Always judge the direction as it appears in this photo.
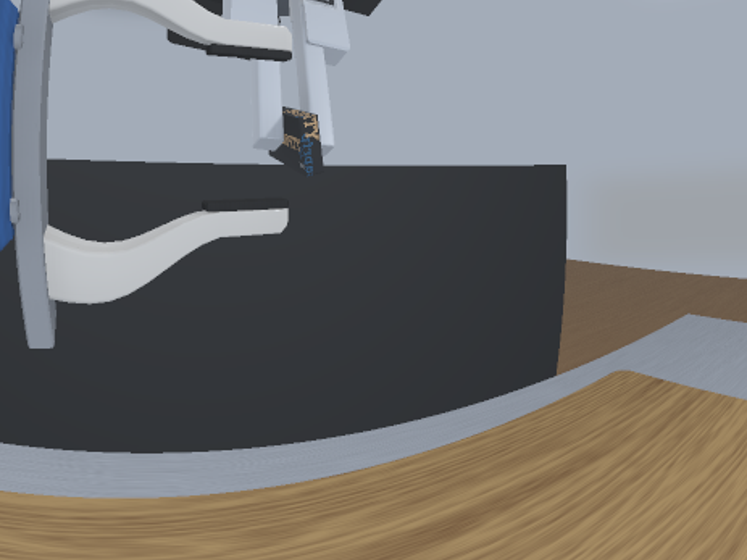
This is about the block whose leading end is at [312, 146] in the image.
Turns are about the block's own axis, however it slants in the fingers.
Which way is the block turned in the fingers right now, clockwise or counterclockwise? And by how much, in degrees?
Counterclockwise, 18°
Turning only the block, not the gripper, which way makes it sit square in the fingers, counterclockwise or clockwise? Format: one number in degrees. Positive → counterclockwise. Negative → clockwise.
-18
